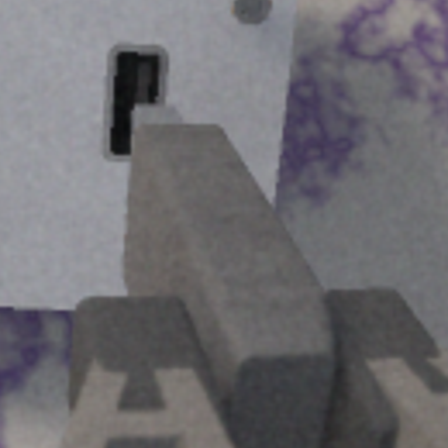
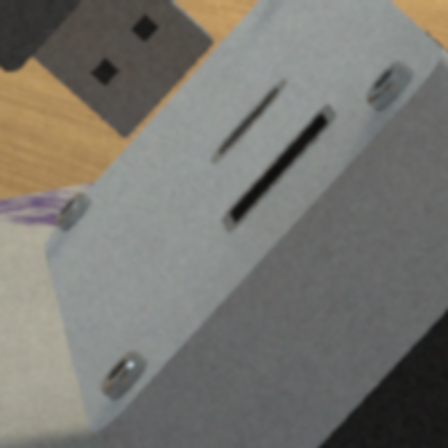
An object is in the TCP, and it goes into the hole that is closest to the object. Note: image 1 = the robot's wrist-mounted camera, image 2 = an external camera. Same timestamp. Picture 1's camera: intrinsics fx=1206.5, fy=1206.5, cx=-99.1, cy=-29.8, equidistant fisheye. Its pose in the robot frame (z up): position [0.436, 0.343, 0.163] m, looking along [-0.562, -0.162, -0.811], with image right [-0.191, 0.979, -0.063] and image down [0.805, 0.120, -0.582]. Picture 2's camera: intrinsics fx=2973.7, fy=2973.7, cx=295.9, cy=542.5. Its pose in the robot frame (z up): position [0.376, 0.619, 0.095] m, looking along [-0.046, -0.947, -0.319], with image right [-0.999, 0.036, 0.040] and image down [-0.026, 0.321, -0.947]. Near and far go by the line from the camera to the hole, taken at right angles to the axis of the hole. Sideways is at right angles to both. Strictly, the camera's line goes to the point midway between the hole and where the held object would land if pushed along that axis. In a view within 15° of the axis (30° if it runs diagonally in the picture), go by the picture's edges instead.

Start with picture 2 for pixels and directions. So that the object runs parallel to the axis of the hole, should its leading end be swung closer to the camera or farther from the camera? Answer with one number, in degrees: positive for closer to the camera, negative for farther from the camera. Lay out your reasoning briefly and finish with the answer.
Leading end at (166, 85)
10 mm back along its center line: (86, 12)
If it were straight, that would be at (84, 11)
The difference has a component of 1.5 px closer to the camera
At about 1.74 px/mm, that's 1.5 / 1.74 = 0.9 mm
Its tail end leans asin(0.9 / 10) = 5° that way, so its leading end points farther from the camera
So: 5
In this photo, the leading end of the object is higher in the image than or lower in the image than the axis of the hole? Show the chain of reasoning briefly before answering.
Leading end at (166, 85), hole at (278, 168)
Gap along the axis ≈ 13.0 mm
Pushed straight in, it lands at (271, 179)
Its miss has a component of 13.4 px down in the image
Scale that way ≈ 10.91 px/mm
Offset = 13.4 / 10.91 = 1.2 mm
So: lower
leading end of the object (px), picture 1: (150, 156)
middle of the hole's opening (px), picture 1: (134, 104)
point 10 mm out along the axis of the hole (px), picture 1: (141, 135)
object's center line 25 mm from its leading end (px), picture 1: (198, 262)
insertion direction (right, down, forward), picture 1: [0.11, -0.23, 0.97]
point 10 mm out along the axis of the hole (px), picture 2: (199, 96)
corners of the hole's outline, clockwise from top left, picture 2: (321, 111), (329, 122), (235, 225), (229, 212)
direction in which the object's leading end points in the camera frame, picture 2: [0.70, 0.59, 0.40]
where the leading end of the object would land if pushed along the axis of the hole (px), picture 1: (140, 114)
